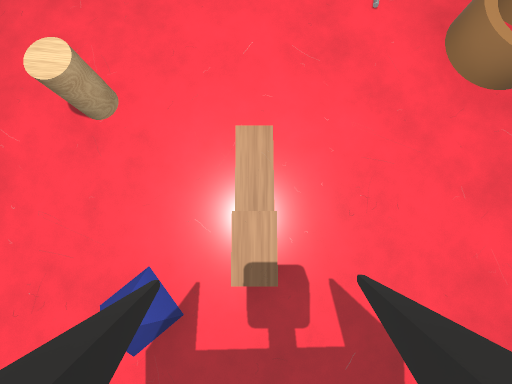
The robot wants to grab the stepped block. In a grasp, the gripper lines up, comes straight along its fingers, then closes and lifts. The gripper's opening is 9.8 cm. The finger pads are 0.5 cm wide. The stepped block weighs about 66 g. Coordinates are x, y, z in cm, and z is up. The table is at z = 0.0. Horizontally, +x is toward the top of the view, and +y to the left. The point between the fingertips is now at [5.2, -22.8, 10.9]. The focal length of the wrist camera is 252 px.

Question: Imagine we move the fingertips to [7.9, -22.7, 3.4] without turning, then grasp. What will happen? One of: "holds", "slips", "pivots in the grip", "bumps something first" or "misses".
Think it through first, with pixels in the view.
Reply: Open fingertips: [196, 232] and [317, 229]
Their height above the table: 3.4 cm
Way in: clear.
The fingers overlap it by 0.4 cm from their tips.
Width at the pads: 3.6 cm
Once gripped, the pads press on it head-on.
Weight: about 66 g
Center of mass: [254, 222]
The pads can hold that.
Answer: holds

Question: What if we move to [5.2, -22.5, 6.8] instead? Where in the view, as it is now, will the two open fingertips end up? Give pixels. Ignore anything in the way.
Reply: [178, 271] and [327, 268]

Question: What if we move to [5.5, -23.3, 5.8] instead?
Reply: [195, 266] and [335, 262]

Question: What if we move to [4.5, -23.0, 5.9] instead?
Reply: [189, 281] and [331, 277]

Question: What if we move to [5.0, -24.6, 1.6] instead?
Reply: [221, 266] and [336, 264]

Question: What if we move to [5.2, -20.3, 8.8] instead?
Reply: [130, 276] and [299, 272]

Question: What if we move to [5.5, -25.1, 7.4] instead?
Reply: [217, 268] and [371, 264]

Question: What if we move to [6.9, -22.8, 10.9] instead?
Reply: [162, 247] and [354, 242]
